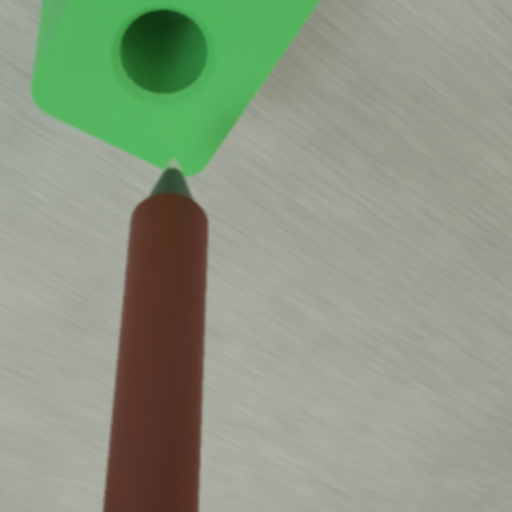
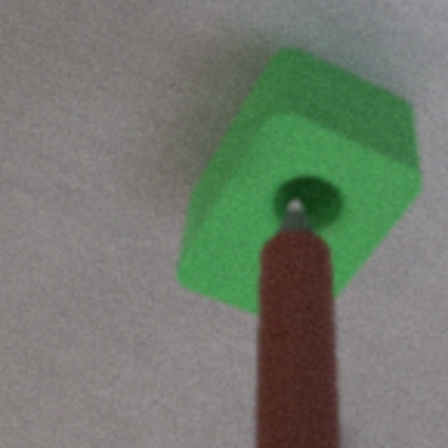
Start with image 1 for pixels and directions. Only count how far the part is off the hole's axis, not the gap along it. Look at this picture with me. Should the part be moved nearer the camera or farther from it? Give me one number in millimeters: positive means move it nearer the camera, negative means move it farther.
+11.3 mm
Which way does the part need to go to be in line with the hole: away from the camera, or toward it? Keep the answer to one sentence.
It needs to go toward the camera.
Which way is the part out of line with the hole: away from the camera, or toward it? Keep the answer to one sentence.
It is out of line away from the camera.
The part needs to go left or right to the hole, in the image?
Left
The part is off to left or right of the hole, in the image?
Right
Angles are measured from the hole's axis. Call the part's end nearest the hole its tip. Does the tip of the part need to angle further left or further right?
Further left
